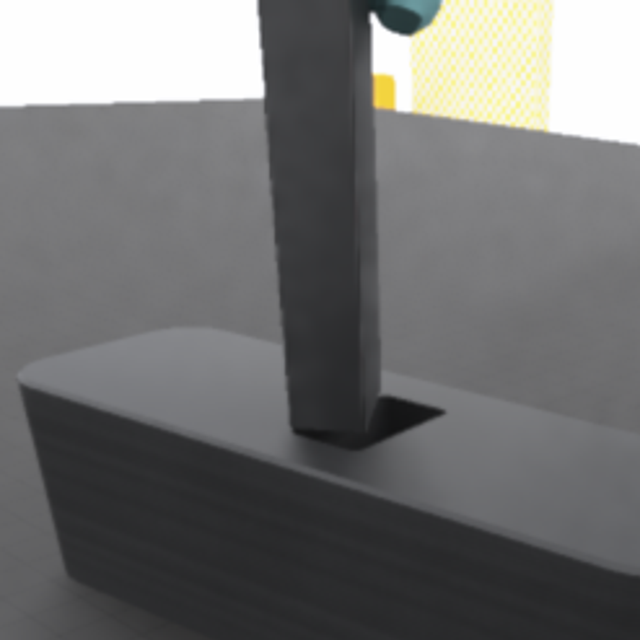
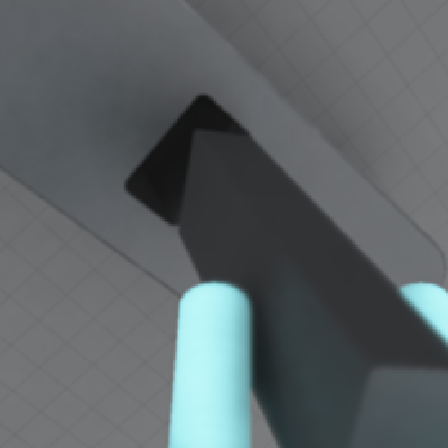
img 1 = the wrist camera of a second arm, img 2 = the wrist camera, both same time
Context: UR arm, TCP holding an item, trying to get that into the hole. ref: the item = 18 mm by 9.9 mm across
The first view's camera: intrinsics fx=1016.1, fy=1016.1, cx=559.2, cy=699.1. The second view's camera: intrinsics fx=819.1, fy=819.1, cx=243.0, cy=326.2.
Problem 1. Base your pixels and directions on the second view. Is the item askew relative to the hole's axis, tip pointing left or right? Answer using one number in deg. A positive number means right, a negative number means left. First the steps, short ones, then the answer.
Tip at (215, 187)
50 mm back along its center line: (305, 321)
If it were straight, that would be at (315, 330)
The difference has a component of 10.0 px left
At about 8.47 px/mm, that's 10.0 / 8.47 = 1.2 mm
Its tail end leans asin(1.2 / 50) = 1° that way, so its tip points right
=> 1
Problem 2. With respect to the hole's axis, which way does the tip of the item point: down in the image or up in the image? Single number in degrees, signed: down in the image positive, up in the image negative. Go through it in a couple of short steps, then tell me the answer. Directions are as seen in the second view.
Tip at (215, 187)
50 mm back along its center line: (305, 321)
If it were straight, that would be at (315, 330)
The difference has a component of 10.3 px up in the image
At about 7.74 px/mm, that's 10.3 / 7.74 = 1.3 mm
Its tail end leans asin(1.3 / 50) = 1° that way, so its tip points down in the image
=> 1
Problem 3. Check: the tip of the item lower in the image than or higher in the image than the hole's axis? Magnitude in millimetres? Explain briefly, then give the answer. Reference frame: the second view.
Tip at (215, 187), hole at (188, 162)
Gap along the axis ≈ 0.6 mm
Pushed straight in, it lands at (214, 185)
Its miss has a component of 25.5 px down in the image
Scale that way ≈ 5.89 px/mm
Offset = 25.5 / 5.89 = 4.3 mm
=> 4.3 mm lower
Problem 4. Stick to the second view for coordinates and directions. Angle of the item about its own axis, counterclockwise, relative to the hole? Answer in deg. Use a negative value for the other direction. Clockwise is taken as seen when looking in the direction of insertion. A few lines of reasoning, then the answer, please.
Across its tip, its midline runs from (185, 183) to (243, 190)
Matched to the hole, that would run from (193, 168) to (236, 204)
So it's rolled about 32° counterclockwise
=> 32
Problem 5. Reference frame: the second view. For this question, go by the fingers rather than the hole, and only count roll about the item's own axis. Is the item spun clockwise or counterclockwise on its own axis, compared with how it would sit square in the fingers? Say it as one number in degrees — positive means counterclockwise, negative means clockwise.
-11
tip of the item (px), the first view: (337, 406)
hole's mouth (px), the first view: (371, 421)
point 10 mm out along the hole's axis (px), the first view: (367, 346)
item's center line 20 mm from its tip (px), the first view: (330, 252)
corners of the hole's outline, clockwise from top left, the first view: (285, 431), (384, 393), (451, 411), (356, 452)
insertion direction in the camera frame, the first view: [-0.05, 0.82, 0.56]
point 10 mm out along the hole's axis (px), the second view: (201, 182)
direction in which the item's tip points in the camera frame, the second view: [-0.23, -0.45, 0.86]
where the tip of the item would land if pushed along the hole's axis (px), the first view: (338, 411)
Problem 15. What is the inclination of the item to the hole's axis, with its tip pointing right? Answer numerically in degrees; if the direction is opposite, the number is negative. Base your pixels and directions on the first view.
-1
